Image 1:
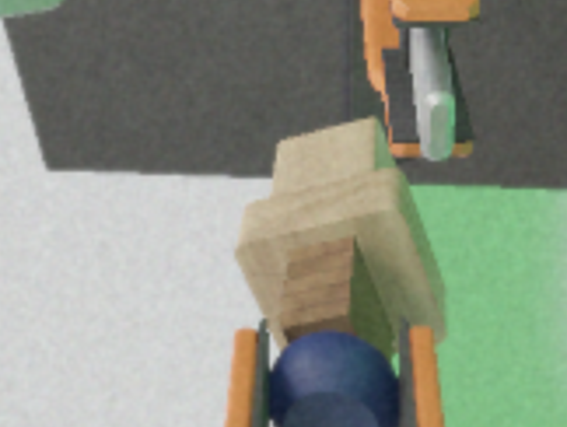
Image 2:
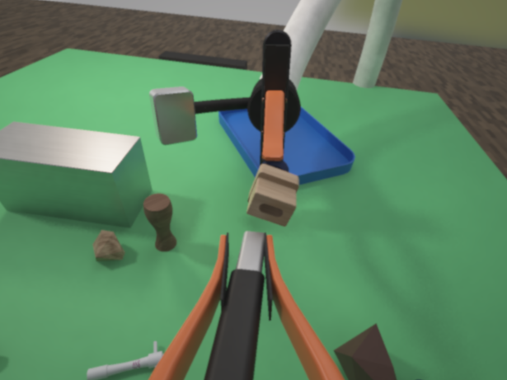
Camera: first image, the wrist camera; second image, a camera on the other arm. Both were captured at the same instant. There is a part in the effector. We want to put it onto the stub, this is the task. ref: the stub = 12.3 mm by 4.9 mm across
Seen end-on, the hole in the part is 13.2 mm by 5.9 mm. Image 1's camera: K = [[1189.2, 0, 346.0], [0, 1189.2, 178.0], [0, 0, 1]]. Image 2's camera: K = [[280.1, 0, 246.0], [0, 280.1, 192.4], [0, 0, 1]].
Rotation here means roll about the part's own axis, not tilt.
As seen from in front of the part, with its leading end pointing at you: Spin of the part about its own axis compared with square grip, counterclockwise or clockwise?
Clockwise
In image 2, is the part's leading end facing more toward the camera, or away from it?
Toward
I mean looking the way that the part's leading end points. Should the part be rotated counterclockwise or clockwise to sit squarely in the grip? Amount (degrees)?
Clockwise, 18°
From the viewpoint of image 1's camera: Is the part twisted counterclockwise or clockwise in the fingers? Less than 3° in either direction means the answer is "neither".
Counterclockwise
